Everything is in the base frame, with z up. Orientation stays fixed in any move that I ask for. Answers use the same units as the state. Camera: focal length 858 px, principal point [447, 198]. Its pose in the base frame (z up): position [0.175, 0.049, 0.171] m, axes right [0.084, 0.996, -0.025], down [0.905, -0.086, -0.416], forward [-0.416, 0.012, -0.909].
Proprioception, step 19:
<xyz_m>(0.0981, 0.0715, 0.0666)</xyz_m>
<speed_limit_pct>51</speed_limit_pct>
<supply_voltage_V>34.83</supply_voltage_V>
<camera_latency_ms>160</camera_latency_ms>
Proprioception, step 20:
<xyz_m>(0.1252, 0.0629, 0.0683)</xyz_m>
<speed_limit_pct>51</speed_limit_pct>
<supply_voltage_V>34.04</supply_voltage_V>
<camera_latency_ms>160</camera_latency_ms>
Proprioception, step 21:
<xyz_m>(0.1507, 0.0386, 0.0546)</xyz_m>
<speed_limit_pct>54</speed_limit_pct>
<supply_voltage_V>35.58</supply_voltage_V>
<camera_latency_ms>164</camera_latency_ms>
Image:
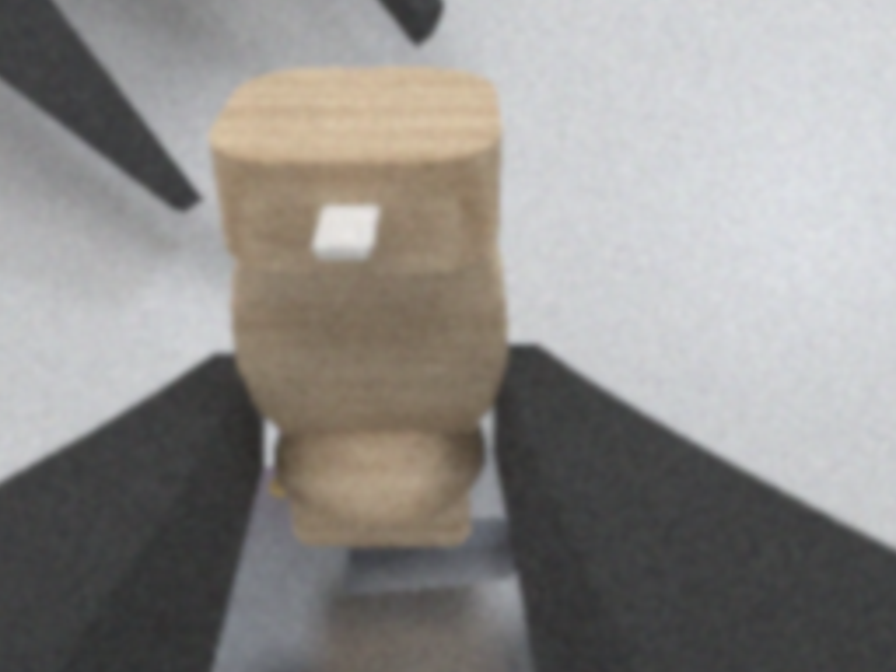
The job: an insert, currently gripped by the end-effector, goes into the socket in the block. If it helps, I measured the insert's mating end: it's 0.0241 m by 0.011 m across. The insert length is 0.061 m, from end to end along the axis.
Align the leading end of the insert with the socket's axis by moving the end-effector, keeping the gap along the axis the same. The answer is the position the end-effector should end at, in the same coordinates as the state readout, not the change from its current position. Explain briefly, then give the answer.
Now at (0.1507, 0.0386, 0.0546)
Move by (-0.0001, 0.0056, -0.0001)
x: 0.1507 - 0.0001 = 0.1506
y: 0.0386 + 0.0056 = 0.0442
z: 0.0546 - 0.0001 = 0.0545
So: (0.1506, 0.0442, 0.0545)
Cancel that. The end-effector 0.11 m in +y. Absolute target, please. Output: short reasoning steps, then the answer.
Now at (0.1507, 0.0386, 0.0546)
Move by (0.0000, 0.1100, 0.0000)
x: 0.1507 + 0.0000 = 0.1507
y: 0.0386 + 0.1100 = 0.1486
z: 0.0546 + 0.0000 = 0.0546
So: (0.1507, 0.1486, 0.0546)
